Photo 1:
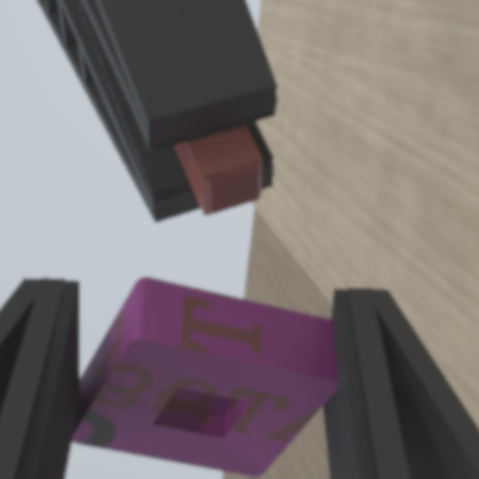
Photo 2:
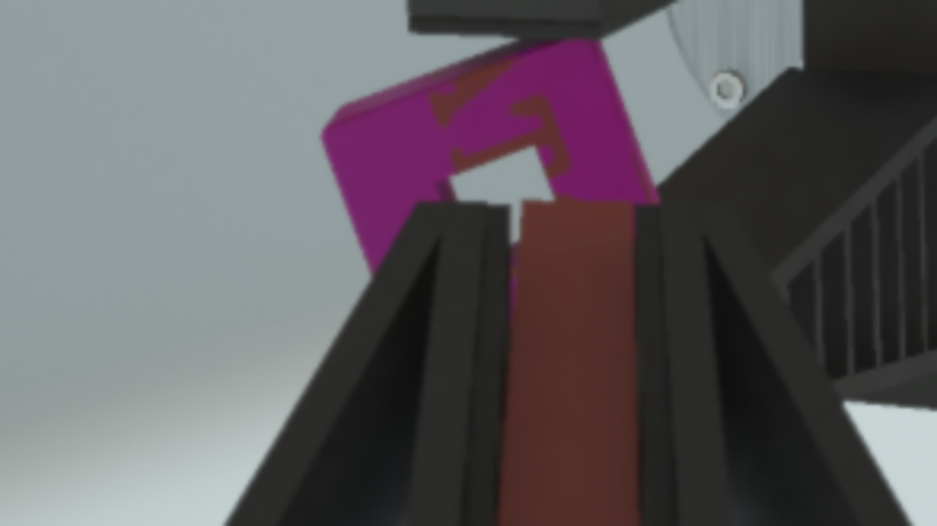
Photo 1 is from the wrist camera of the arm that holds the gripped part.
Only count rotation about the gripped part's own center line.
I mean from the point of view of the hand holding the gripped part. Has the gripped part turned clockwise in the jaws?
yes
